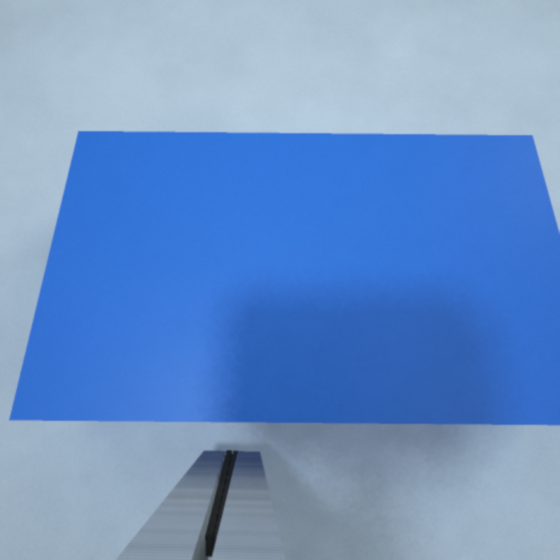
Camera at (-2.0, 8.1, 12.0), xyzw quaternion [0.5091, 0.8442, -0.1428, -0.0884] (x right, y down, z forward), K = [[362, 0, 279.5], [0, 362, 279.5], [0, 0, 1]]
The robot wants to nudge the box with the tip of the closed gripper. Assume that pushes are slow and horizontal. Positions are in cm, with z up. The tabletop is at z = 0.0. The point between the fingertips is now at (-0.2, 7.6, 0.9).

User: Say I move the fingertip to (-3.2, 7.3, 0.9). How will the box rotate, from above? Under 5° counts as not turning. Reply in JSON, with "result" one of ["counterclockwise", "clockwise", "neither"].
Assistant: {"result": "neither"}

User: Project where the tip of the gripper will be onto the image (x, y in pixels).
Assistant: (273, 355)

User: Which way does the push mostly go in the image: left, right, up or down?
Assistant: up

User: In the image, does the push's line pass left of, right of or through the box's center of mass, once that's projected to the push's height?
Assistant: Through it
